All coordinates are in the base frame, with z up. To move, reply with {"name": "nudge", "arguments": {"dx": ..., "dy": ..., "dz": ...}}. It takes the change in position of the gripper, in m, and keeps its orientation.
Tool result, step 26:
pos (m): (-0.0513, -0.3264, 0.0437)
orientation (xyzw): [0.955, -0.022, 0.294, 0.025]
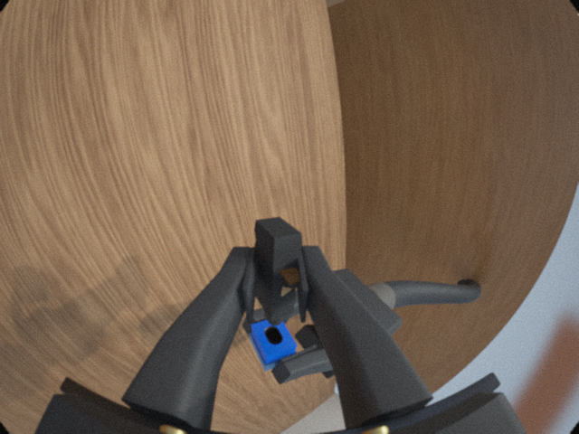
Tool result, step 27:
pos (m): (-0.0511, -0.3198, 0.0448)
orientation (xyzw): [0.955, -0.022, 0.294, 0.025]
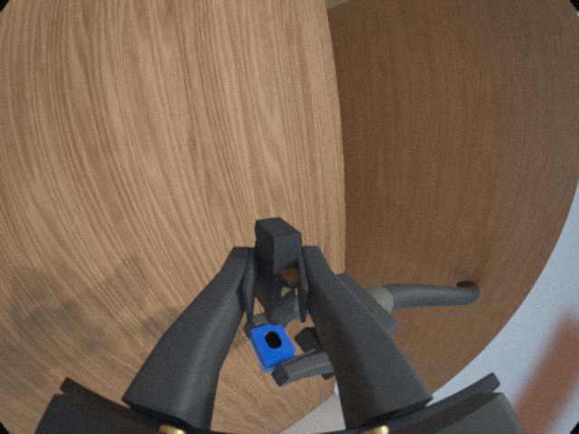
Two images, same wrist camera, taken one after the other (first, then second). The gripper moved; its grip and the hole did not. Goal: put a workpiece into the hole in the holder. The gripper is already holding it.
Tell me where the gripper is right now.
(-0.0511, -0.3198, 0.0448)

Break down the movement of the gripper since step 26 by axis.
(0.0002, 0.0066, 0.0011)

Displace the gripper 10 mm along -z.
{"name": "nudge", "arguments": {"dx": 0.0000, "dy": 0.0000, "dz": -0.0100}}
